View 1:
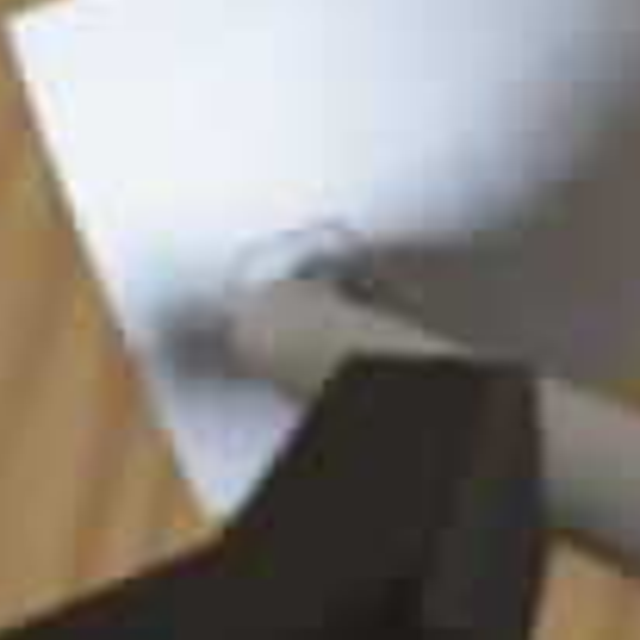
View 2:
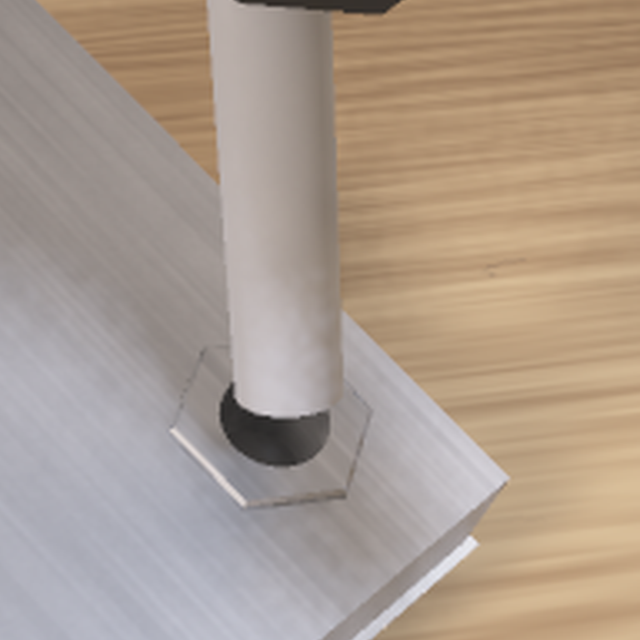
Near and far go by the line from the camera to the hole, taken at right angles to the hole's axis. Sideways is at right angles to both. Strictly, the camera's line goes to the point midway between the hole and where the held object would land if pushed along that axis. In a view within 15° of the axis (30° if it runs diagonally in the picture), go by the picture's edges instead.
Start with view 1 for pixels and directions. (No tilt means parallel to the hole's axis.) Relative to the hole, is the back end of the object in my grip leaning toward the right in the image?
Yes
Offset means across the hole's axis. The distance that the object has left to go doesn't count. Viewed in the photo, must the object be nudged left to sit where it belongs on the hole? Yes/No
No
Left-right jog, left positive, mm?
-3 mm
